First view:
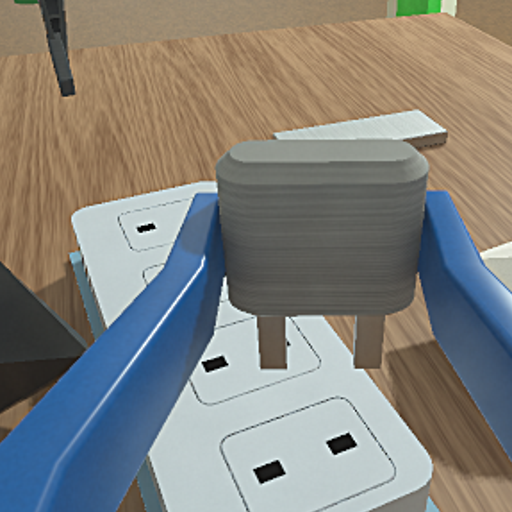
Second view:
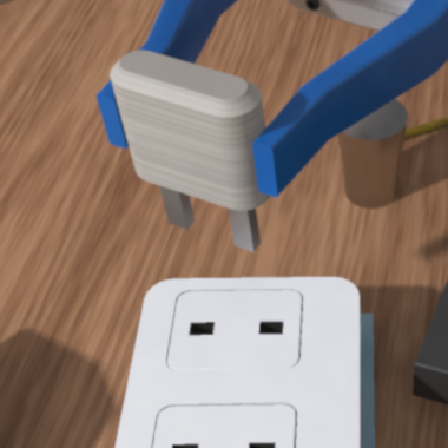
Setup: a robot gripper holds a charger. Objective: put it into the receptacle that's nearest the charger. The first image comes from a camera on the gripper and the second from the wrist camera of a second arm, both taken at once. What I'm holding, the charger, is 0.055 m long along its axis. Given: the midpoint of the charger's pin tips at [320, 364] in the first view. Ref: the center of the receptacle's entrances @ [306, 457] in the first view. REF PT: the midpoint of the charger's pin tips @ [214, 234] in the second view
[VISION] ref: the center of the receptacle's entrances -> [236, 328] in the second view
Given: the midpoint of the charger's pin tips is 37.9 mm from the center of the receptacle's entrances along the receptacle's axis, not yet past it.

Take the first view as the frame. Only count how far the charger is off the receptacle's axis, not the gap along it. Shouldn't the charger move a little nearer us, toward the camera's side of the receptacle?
No
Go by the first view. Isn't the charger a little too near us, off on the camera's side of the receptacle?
Yes
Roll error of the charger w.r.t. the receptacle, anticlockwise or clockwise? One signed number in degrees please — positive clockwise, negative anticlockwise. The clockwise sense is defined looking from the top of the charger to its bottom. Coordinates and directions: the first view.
25
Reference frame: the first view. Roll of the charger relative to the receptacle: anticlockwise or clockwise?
clockwise
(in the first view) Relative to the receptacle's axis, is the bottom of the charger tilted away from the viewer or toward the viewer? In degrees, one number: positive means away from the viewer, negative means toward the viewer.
0
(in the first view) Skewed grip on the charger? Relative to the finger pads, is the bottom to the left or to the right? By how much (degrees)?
0°
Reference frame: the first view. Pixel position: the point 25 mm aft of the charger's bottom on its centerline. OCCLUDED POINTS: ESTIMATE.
[320, 279]
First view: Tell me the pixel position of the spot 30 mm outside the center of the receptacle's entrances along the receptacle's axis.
[305, 379]
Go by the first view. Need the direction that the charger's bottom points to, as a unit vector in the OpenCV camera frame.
[0.02, 0.81, 0.59]
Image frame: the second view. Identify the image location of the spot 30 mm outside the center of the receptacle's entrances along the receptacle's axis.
[224, 263]
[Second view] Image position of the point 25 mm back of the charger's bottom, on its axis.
[201, 168]
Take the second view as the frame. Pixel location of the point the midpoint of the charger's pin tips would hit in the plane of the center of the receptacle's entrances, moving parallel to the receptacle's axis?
[231, 318]
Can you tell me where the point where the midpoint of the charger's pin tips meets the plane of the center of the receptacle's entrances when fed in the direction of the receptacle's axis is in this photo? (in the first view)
[319, 466]
